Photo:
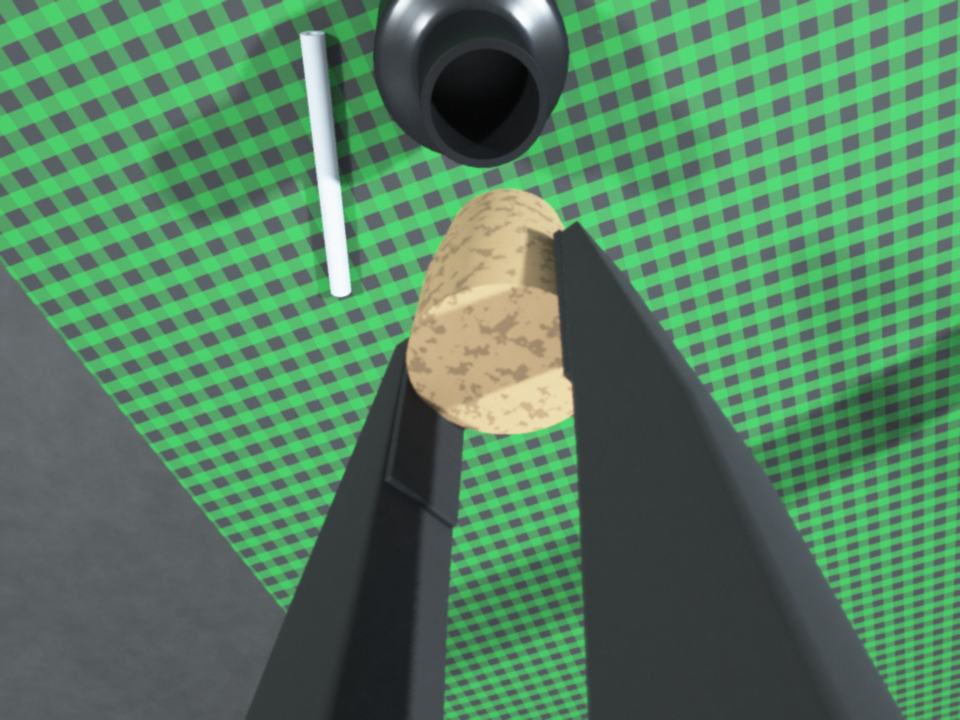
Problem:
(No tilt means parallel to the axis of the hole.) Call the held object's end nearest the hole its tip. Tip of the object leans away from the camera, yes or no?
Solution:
No
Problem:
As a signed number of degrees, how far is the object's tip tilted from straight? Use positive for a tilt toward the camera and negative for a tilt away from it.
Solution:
+3°
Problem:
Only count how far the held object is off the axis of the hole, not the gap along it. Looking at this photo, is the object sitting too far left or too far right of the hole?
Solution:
It's sitting too far left.
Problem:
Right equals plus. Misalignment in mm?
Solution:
-4 mm
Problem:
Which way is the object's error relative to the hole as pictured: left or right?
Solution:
Left
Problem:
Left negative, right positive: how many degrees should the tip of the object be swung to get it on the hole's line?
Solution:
-8°
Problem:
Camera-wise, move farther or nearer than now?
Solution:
Nearer
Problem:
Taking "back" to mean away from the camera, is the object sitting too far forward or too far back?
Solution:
too far back
